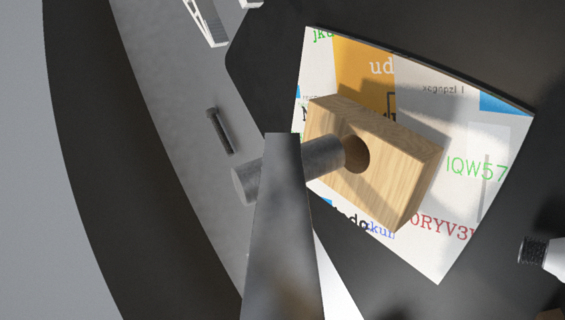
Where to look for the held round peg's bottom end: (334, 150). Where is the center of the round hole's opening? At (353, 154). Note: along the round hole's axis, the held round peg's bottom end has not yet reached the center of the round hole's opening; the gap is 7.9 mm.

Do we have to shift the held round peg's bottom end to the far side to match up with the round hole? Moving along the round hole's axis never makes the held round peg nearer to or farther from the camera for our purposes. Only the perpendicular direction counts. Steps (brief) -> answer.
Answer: Tip at (334, 150), round hole at (353, 154)
Gap along the axis ≈ 7.9 mm
Pushed straight in, it lands at (344, 146)
Its miss has a component of 5.2 px to the far side
Scale that way ≈ 1.45 px/mm
Offset = 5.2 / 1.45 = 3.6 mm
Final answer: No
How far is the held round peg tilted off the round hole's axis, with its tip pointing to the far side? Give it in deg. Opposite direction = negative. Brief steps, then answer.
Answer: If it were straight, the held round peg would be seen about 44° from end-on
It's seen about 61° from end-on
Its tail end leans 61 - 44 = 17° to the far side, so its tip points to the near side
Final answer: -17
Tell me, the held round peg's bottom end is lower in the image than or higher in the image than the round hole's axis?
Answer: Higher
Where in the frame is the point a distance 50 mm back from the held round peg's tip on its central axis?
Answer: (240, 186)
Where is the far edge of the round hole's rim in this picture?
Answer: (339, 159)
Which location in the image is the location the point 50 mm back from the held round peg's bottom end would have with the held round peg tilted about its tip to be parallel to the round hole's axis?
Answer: (252, 184)
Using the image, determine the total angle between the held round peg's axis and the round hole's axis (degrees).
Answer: 17°
